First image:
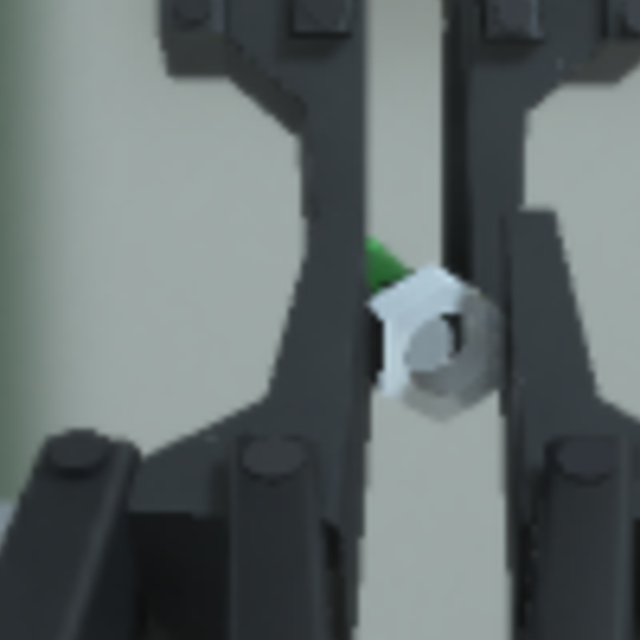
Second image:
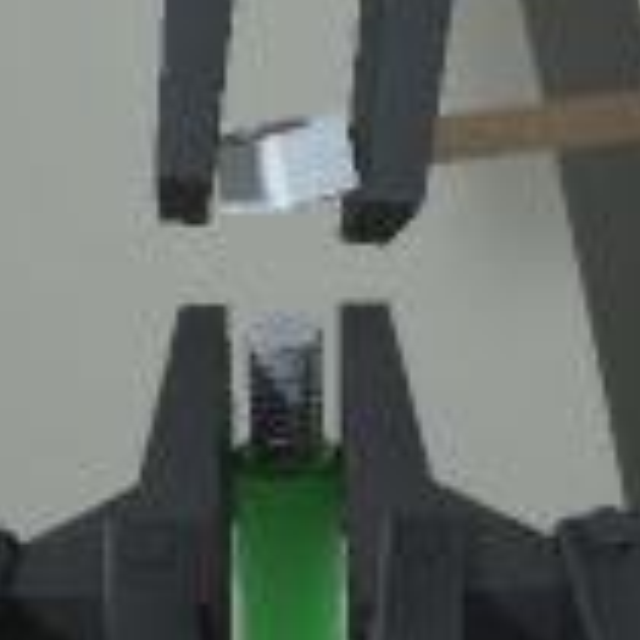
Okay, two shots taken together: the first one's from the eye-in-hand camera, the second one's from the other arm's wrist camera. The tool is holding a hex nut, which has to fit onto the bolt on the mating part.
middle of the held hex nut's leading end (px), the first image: [425, 333]
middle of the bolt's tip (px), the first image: [417, 342]
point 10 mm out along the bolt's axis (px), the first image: [429, 356]
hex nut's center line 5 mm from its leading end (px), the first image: [440, 348]
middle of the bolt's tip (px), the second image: [284, 327]
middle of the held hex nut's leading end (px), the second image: [292, 197]
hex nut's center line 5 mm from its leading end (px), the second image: [282, 146]
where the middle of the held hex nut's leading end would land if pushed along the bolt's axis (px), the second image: [295, 341]
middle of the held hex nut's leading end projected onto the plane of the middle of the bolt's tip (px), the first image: [408, 313]
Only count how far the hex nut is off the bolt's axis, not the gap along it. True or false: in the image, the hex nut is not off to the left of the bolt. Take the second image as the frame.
True
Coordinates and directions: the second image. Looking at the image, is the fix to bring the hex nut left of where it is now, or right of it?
The fix is to bring it left.
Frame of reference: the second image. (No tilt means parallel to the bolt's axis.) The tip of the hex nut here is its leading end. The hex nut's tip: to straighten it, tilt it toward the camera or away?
Away, by 11°.
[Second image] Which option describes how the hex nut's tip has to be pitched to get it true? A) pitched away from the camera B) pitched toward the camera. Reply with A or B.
A
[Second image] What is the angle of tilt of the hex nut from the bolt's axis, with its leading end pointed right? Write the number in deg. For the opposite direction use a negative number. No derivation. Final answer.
10
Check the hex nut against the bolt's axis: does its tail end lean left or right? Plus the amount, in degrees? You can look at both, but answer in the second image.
left, 10°
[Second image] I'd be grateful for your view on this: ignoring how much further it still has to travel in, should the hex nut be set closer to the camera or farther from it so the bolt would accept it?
farther
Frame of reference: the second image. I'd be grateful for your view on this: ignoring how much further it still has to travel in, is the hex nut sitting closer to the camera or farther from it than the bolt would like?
closer
